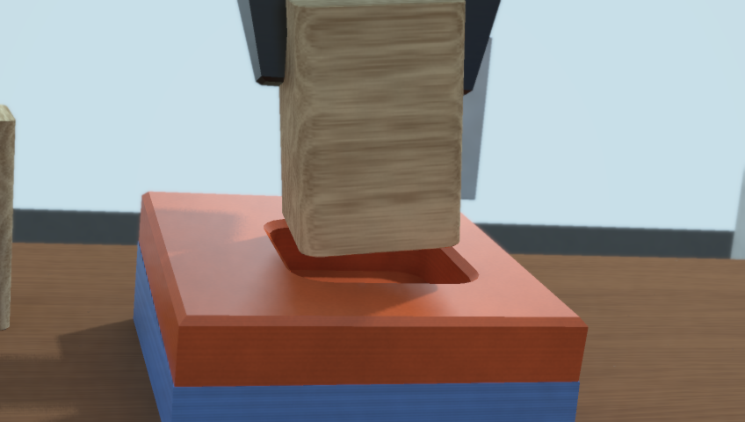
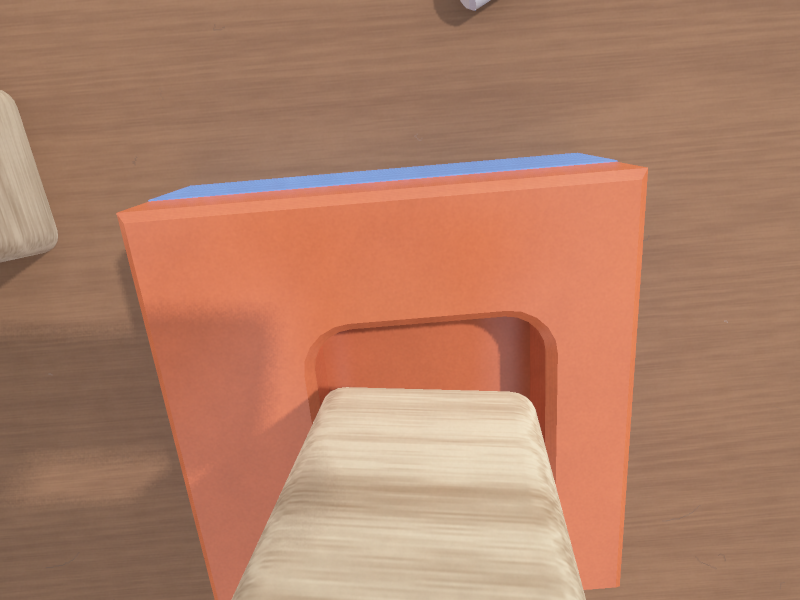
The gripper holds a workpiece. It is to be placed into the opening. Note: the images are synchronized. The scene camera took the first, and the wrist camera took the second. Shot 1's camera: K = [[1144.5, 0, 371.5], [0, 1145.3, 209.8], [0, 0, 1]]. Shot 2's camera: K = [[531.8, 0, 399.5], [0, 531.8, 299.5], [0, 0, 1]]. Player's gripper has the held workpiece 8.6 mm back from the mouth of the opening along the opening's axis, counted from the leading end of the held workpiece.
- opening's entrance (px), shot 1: (367, 249)
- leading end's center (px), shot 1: (367, 226)
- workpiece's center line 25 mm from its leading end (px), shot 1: (367, 137)
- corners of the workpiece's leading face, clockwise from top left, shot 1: (279, 208), (423, 198), (464, 246), (302, 259)
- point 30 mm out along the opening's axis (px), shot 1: (380, 145)
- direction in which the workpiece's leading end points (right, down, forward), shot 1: [0.00, 0.95, 0.31]
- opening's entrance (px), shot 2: (435, 430)
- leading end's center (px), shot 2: (427, 479)
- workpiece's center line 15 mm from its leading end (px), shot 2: (423, 532)
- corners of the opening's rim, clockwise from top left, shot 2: (308, 336), (548, 316), (546, 513), (336, 529)
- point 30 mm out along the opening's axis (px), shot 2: (450, 531)
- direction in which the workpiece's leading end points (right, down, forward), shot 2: [0.10, -0.33, 0.94]
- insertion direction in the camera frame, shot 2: [-0.02, -0.32, 0.95]
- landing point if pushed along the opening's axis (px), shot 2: (424, 454)
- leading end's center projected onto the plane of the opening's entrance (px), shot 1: (364, 256)
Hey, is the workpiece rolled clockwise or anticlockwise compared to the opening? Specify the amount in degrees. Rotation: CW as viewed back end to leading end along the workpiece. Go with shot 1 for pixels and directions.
3° clockwise
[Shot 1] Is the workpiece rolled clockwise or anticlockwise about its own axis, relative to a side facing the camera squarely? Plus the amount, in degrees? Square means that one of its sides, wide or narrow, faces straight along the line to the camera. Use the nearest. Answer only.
12° anticlockwise
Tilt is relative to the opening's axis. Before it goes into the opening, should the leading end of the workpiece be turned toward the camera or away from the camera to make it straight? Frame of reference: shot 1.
toward
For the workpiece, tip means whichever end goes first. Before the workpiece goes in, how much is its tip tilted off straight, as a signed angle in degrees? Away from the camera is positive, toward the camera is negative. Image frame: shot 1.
+2°
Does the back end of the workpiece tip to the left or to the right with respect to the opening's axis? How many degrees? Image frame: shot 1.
7° left
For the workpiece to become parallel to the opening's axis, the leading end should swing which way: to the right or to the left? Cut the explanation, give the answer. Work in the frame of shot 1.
left
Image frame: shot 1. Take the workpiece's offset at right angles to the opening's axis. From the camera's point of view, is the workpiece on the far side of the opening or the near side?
The near side
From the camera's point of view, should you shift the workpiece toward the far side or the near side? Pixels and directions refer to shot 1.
The far side
